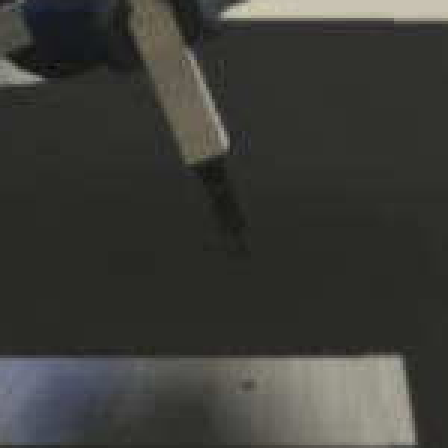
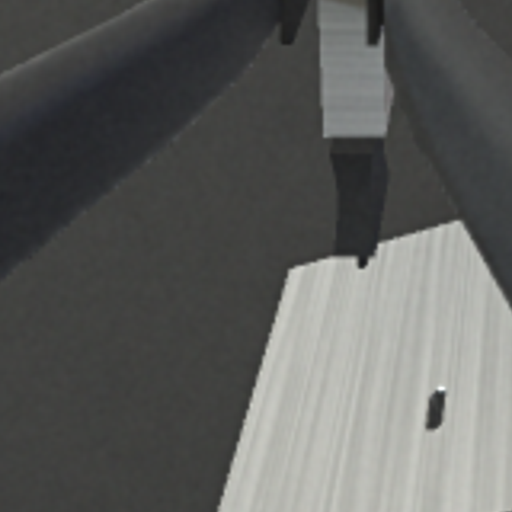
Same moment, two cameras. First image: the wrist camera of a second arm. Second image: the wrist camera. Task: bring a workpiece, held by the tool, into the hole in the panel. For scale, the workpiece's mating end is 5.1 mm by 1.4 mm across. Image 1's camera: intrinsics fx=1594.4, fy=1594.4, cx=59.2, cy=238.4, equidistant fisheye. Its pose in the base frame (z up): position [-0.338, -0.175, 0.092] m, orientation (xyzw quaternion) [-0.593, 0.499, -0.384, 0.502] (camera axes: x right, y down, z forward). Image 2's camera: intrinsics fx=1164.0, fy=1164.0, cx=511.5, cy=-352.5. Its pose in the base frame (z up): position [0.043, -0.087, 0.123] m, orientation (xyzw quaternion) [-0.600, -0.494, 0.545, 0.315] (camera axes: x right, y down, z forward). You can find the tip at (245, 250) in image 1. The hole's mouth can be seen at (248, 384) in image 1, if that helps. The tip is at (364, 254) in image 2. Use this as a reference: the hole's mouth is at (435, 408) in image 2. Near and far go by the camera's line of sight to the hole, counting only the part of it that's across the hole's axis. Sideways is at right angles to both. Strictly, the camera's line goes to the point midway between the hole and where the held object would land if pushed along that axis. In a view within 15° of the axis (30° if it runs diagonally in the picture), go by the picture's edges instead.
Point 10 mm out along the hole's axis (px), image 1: (247, 328)
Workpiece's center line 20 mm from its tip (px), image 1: (203, 143)
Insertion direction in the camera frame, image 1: [0.05, 0.98, 0.20]
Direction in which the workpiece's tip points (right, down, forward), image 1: [0.38, 0.90, 0.20]
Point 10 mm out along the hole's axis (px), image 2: (406, 345)
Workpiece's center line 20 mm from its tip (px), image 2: (358, 101)
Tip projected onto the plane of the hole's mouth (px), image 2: (435, 409)
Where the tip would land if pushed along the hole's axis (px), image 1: (248, 383)
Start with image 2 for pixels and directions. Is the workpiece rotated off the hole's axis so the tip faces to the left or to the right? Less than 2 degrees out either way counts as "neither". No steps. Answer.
Left
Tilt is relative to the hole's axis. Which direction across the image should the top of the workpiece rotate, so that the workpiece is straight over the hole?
Left
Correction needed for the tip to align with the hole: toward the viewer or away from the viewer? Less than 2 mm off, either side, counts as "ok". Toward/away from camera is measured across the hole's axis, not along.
ok
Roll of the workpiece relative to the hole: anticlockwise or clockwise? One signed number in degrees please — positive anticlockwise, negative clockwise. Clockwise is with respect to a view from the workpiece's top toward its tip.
+3
